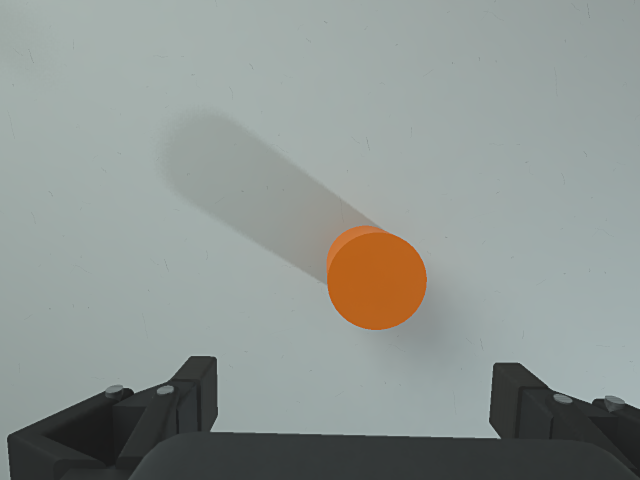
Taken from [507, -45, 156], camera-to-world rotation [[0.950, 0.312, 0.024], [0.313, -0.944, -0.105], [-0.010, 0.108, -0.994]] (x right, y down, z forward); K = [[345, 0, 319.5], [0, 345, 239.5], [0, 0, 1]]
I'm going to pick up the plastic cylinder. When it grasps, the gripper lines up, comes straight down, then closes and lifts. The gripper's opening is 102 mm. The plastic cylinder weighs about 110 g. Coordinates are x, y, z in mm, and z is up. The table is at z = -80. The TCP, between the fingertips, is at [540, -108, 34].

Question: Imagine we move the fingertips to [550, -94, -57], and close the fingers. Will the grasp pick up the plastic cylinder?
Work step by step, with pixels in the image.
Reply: Open fingertips: [283, 295] and [444, 298]
Their height above the table: 23 mm
Way in: clear.
The fingers overlap it by 31 mm from their tips.
Width at the pads: 51 mm
Once gripped, the pads press on it about 10° from head-on.
Weight: about 110 g
Center of mass: [370, 271], 18 mm horizontally from the middle of where it's gripped
The pads can hold that.
Answer: Yes.

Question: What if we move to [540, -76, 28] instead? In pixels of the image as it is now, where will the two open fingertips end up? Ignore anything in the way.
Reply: [246, 303] and [514, 308]

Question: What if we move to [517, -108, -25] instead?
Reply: [210, 316] and [398, 320]
